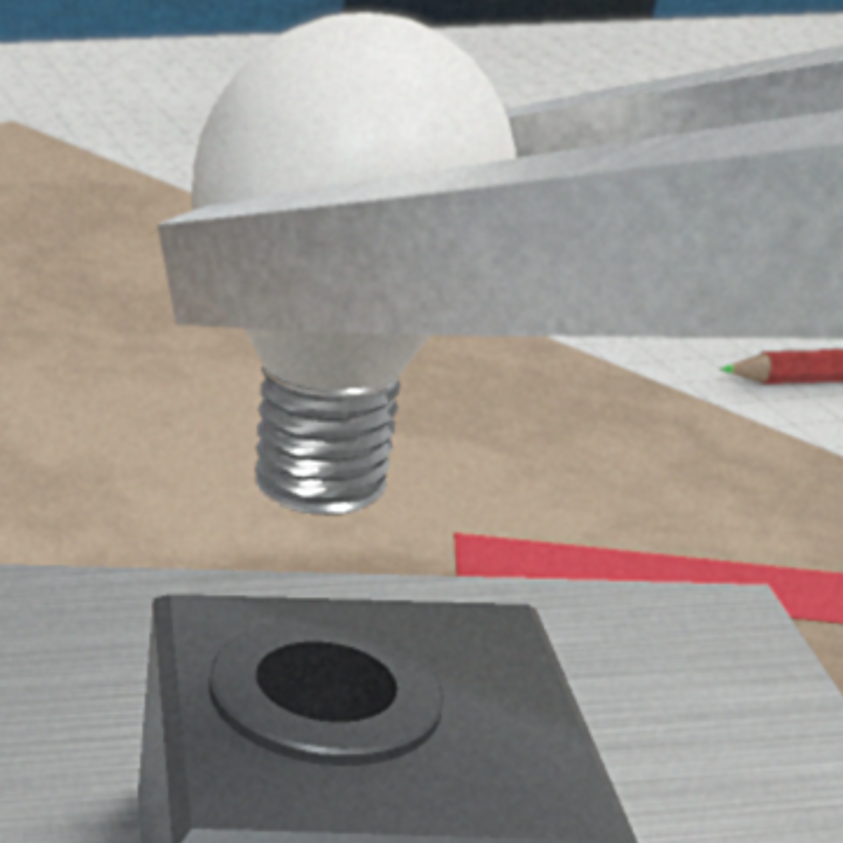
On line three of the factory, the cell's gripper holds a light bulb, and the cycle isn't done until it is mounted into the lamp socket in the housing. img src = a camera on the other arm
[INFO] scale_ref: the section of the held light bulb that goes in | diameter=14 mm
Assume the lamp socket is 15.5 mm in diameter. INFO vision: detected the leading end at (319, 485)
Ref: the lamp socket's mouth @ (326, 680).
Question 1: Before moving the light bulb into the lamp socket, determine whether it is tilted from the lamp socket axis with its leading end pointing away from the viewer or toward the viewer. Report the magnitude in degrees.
1° away
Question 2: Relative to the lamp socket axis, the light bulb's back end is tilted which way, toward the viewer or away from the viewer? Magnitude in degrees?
1° toward
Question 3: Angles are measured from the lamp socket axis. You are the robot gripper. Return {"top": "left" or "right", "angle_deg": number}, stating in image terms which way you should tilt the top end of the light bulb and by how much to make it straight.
{"top": "right", "angle_deg": 2}
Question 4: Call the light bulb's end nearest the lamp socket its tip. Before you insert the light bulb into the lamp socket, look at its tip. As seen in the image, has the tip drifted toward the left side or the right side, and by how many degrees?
The right side, 2 degrees
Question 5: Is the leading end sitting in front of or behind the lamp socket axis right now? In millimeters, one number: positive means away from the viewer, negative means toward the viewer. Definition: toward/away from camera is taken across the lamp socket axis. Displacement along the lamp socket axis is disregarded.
3
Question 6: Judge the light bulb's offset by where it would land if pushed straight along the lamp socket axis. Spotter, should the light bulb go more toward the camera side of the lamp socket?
Yes
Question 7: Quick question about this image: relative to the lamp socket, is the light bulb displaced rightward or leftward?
It's displaced leftward.
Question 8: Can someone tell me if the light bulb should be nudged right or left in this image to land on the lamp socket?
It should be nudged right.
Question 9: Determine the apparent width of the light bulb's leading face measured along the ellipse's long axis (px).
130
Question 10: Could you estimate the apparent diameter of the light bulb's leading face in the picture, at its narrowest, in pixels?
61
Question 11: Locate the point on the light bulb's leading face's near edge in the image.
(314, 516)
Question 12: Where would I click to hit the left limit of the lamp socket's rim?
(256, 670)
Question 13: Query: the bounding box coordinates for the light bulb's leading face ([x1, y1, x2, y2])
[254, 455, 385, 517]
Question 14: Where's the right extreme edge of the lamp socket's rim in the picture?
(397, 690)
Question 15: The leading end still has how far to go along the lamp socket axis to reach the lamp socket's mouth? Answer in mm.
22 mm
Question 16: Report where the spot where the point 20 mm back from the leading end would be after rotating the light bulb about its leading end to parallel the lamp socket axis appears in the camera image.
(345, 302)
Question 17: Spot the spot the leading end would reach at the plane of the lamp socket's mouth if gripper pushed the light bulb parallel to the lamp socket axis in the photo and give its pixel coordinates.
(294, 658)
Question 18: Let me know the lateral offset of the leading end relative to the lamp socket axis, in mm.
5
